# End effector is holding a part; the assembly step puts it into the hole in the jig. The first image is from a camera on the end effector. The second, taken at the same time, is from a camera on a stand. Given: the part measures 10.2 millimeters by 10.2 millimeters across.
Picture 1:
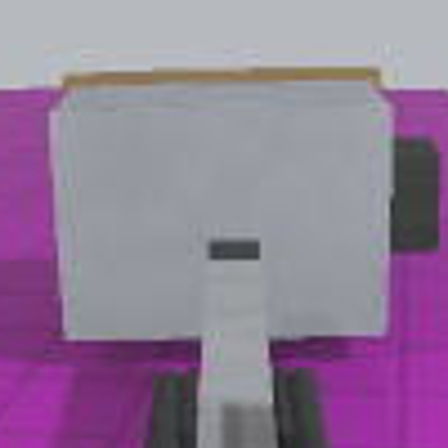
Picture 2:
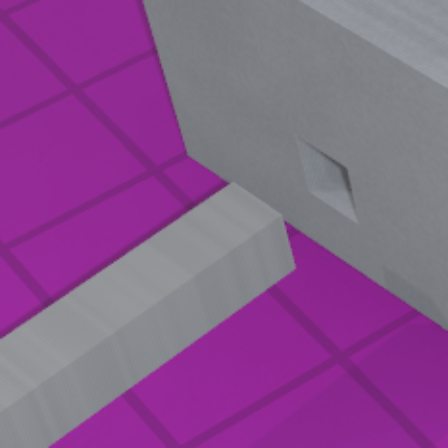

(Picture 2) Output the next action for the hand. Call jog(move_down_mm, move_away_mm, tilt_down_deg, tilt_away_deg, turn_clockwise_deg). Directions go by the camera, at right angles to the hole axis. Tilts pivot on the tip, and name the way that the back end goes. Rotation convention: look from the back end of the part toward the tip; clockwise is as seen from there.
jog(-0.2, -0.2, 0, 0, 0)

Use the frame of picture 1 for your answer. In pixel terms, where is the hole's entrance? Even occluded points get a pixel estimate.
(234, 265)

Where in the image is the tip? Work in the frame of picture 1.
(234, 284)

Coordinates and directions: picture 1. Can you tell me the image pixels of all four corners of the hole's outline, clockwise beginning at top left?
(207, 240), (260, 239), (260, 289), (208, 290)

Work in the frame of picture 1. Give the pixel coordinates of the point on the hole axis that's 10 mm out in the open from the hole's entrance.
(234, 280)

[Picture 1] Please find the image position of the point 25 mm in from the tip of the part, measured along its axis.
(234, 330)

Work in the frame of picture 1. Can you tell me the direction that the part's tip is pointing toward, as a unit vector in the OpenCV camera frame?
[0.00, -0.42, 0.91]

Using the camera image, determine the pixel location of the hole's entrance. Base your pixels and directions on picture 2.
(327, 180)

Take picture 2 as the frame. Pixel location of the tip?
(264, 225)

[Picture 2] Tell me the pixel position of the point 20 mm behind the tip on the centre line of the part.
(147, 307)

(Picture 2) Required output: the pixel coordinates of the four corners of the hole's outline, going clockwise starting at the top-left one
(295, 134), (347, 168), (359, 224), (308, 191)

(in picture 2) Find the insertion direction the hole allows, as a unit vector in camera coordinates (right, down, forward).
[0.66, -0.57, 0.50]

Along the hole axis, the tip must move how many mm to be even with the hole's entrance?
11.4 mm

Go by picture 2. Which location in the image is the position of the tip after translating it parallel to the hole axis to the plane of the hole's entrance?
(327, 181)

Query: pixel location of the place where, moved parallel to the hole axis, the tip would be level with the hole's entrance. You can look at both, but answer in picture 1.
(233, 266)
